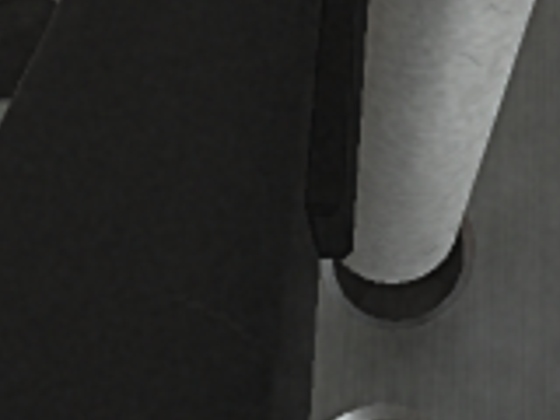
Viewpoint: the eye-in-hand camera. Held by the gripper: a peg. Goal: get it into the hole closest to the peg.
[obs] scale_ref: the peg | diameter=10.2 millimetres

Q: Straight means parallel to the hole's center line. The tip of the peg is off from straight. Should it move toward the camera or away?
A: toward

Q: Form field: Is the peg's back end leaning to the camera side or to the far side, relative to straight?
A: The back end leans 2° to the camera side.

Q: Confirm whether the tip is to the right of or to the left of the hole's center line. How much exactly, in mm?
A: 0 mm

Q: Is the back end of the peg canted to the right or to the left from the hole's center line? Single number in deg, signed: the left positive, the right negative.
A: -8

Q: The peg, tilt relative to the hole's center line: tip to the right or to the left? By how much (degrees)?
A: left, 8°

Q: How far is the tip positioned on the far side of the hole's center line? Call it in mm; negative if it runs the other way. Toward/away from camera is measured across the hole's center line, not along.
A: -2

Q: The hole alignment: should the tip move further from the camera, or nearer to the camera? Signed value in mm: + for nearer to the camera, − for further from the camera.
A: -2

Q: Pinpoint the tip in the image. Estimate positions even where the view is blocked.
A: [390, 219]

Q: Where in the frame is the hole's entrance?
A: [397, 249]

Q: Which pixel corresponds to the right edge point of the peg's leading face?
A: [443, 212]

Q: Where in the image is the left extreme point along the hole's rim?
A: [331, 260]

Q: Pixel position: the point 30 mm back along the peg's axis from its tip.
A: [434, 28]

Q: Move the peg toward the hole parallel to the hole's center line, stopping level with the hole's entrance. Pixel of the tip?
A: [397, 270]

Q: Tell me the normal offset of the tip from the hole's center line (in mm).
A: 2 mm
